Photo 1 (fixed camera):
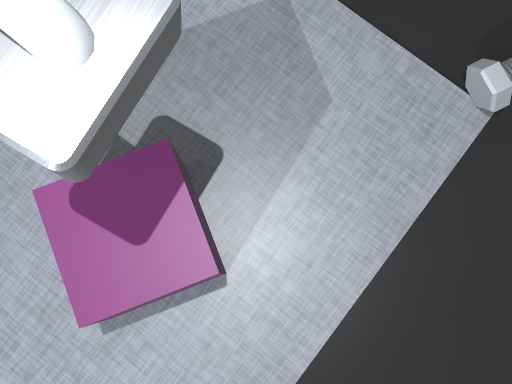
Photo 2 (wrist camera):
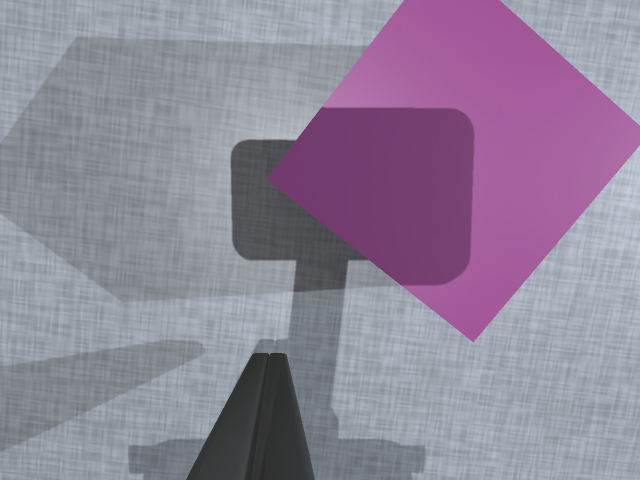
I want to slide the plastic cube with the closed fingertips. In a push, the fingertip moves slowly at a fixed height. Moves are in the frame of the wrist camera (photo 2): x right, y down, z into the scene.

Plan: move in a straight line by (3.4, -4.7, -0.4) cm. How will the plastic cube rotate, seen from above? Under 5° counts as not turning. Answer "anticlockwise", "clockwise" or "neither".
neither

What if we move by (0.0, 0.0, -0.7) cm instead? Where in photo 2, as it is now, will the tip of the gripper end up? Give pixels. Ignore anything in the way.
(267, 363)

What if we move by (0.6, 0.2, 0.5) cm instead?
(287, 358)

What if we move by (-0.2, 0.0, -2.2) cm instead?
(254, 378)

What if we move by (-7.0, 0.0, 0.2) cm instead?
(72, 356)
